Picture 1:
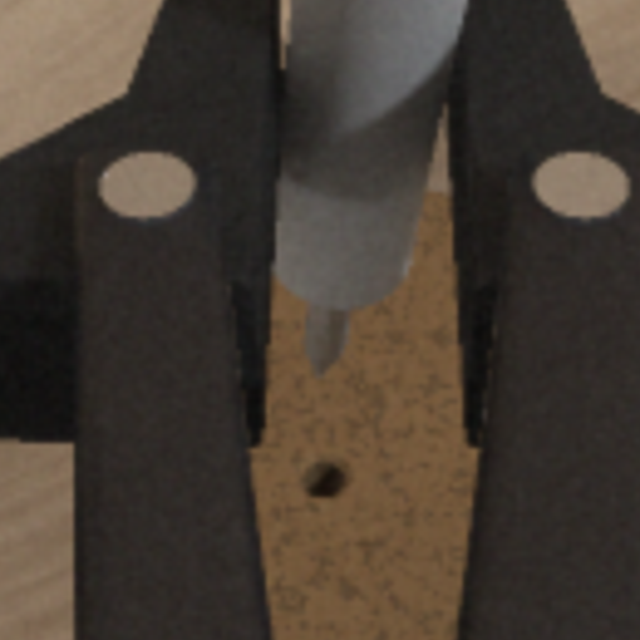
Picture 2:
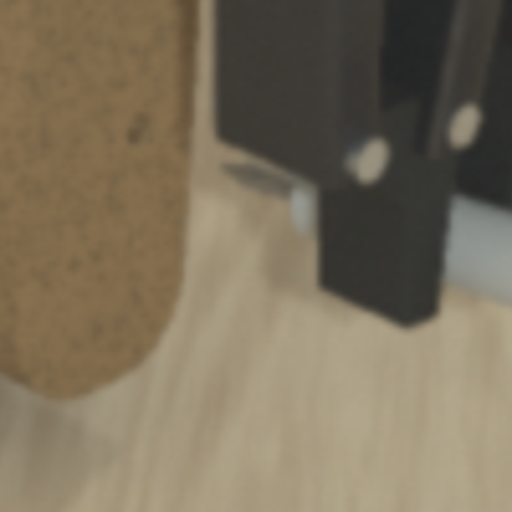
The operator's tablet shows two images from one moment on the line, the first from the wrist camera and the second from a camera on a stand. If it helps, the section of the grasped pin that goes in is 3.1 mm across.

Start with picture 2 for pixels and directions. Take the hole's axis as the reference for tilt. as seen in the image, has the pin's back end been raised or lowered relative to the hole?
it's been raised.

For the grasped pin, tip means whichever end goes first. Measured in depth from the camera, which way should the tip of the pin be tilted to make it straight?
Toward the camera

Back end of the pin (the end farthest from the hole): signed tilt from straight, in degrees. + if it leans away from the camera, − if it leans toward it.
-8.9°
